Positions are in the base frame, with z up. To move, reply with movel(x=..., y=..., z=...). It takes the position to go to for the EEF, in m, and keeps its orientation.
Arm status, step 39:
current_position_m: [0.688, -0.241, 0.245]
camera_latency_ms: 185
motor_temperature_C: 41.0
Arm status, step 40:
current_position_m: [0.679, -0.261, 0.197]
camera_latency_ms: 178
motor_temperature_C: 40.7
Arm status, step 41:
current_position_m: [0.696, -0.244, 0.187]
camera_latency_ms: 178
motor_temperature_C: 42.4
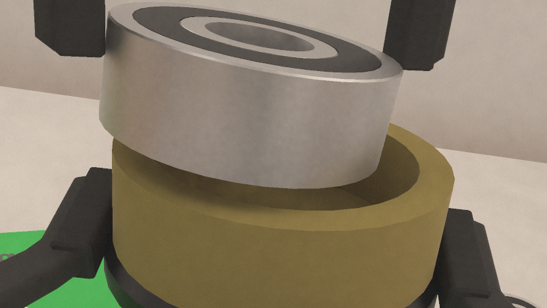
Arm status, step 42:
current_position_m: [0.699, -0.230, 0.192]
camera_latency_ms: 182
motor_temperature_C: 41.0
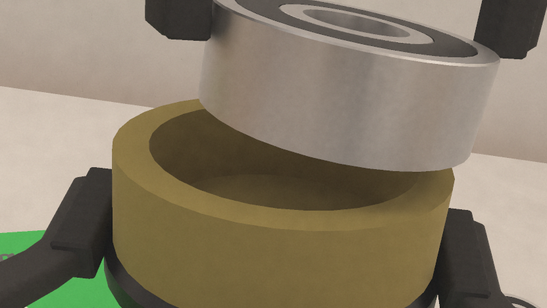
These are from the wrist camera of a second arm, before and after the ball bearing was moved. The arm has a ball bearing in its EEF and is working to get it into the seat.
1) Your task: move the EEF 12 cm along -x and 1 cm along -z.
movel(x=0.579, y=-0.230, z=0.182)
